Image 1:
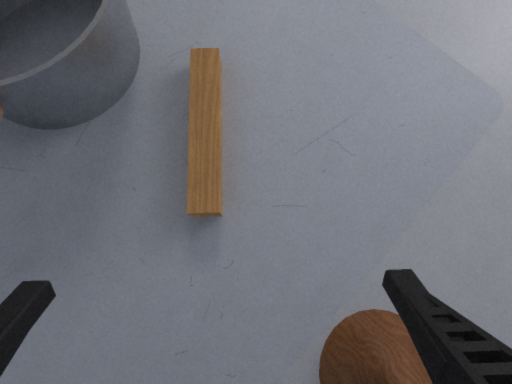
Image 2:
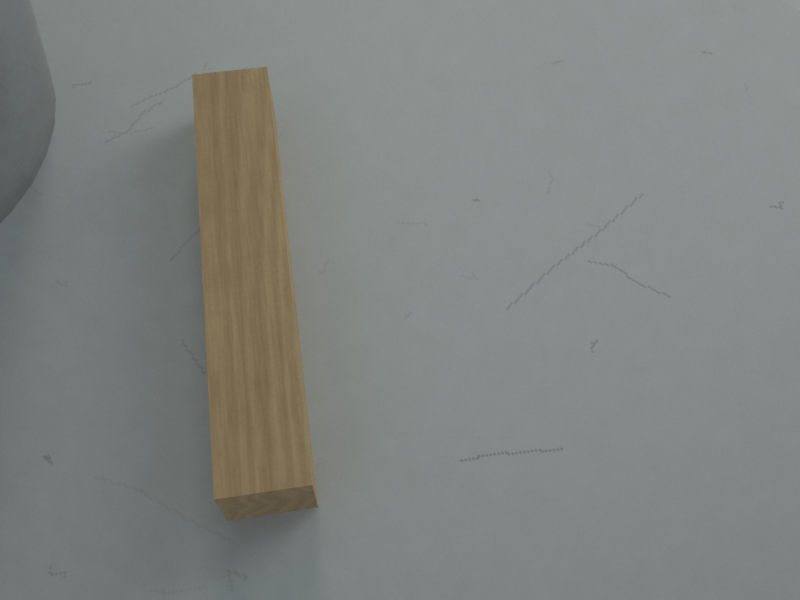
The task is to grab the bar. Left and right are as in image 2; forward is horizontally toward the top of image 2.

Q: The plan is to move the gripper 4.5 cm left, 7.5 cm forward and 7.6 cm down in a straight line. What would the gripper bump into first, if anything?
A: Nothing
